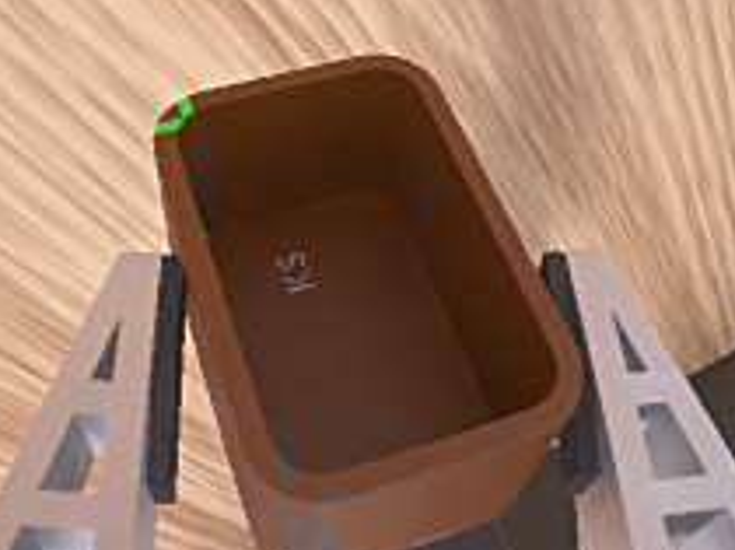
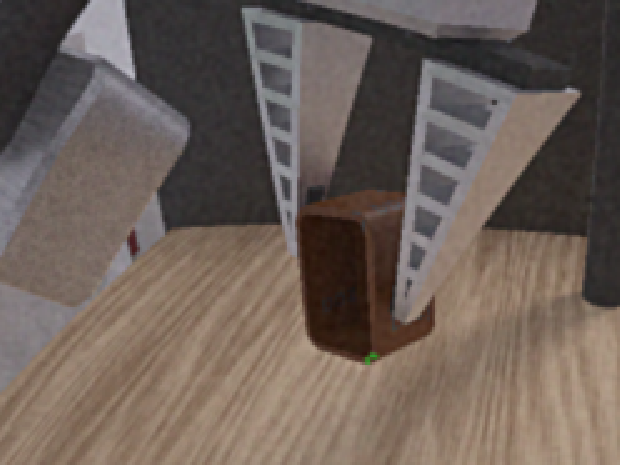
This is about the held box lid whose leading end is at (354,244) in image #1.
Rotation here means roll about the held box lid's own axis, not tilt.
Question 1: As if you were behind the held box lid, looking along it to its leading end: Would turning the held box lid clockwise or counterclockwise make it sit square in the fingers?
counterclockwise
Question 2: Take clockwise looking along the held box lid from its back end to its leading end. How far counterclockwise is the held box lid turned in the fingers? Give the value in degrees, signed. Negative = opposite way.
-17
